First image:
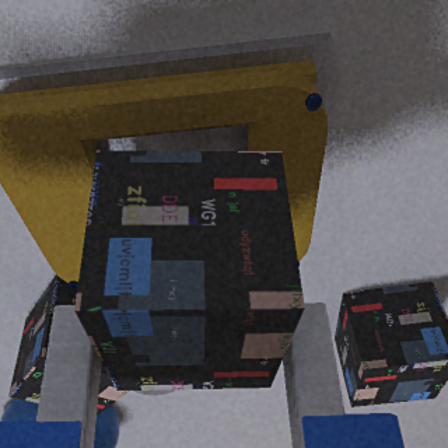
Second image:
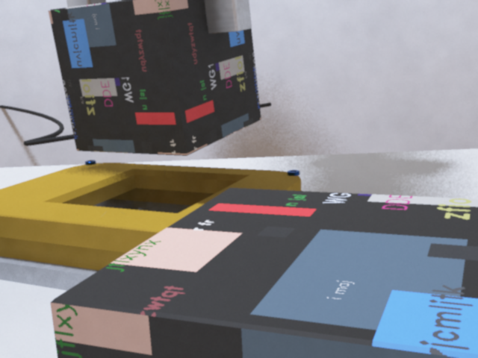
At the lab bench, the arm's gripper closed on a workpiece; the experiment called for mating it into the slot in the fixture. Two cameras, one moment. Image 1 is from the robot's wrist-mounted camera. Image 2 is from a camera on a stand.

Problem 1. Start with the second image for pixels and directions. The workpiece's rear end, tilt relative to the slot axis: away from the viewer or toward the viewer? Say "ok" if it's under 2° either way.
toward

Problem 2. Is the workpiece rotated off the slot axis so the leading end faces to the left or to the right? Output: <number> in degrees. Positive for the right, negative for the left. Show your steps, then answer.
Leading end at (171, 135)
30 mm back along its center line: (158, 47)
If it were straight, that would be at (164, 46)
The difference has a component of 6.9 px to the left
At about 3.01 px/mm, that's 6.9 / 3.01 = 2.3 mm
Its rear end leans asin(2.3 / 30) = 4° that way, so its leading end points to the right
Answer: 4

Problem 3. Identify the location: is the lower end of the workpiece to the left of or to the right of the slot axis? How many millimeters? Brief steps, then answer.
Leading end at (171, 135), slot at (151, 187)
Gap along the axis ≈ 17.0 mm
Pushed straight in, it lands at (175, 182)
Its miss has a component of 24.0 px to the right
Scale that way ≈ 2.88 px/mm
Offset = 24.0 / 2.88 = 8.3 mm
Answer: right, 8.3 mm

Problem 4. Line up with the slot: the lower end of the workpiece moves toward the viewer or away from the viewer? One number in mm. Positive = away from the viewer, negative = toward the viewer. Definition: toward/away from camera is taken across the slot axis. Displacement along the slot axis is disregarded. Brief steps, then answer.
The second image: leading end at (171, 135), slot at (151, 187)
The first image: leading end at (191, 215), slot at (180, 202)
Let g be the gap along the axis, d the offset away from the second image's camera, and s the offset to the right in the second image
s ≈ 8.3 mm
In the second image it looks 17.6 mm out along the axis: 0.97 g + 0.23 d = 17.6
In the first image it looks 3.8 mm out along the axis: 0.64 g - 0.58 d - 0.5 s = 3.8
Solving: g = 17.0 mm, d = 5.0 mm
Answer: -5.0

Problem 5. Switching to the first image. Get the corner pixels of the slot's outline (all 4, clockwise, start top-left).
(89, 145), (250, 128), (251, 245), (129, 256)

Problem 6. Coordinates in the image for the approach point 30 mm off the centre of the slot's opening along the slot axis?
(182, 269)

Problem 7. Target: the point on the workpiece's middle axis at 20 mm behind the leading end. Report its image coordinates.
(192, 270)

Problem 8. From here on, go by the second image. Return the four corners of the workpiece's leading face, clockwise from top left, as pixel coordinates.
(76, 151), (160, 119), (261, 119), (187, 156)

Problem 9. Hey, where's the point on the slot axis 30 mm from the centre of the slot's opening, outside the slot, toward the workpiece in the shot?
(144, 100)

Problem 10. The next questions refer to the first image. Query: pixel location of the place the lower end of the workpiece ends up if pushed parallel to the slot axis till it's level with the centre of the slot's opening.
(190, 179)
